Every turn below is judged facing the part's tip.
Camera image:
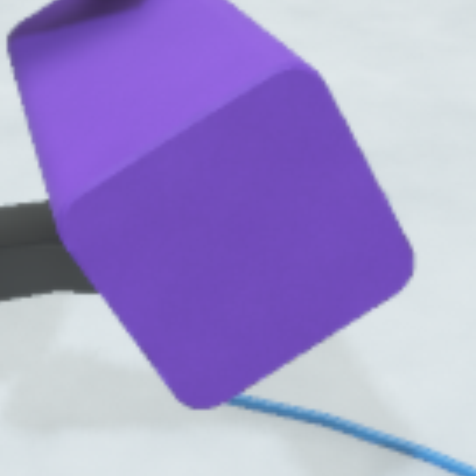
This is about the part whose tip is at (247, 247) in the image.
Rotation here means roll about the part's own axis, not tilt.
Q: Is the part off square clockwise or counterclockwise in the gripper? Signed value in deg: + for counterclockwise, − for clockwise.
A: 26

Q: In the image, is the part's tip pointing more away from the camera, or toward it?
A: Toward
